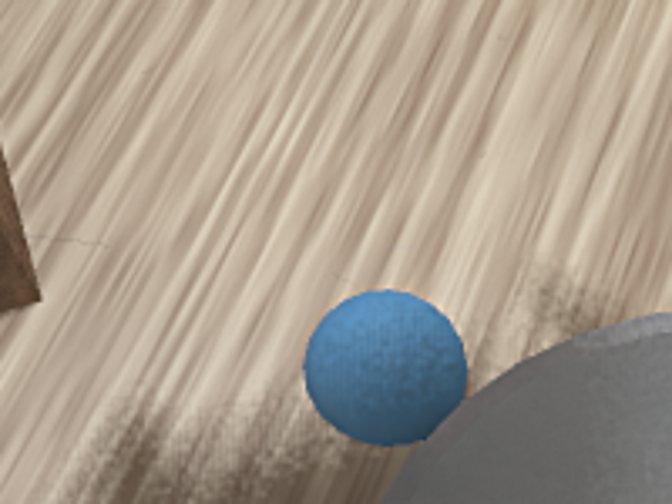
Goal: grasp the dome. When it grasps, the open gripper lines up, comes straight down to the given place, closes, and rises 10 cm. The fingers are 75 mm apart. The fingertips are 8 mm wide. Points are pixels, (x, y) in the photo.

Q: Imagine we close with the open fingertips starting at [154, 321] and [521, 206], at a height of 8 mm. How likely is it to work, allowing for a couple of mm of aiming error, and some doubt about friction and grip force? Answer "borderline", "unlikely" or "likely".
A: unlikely
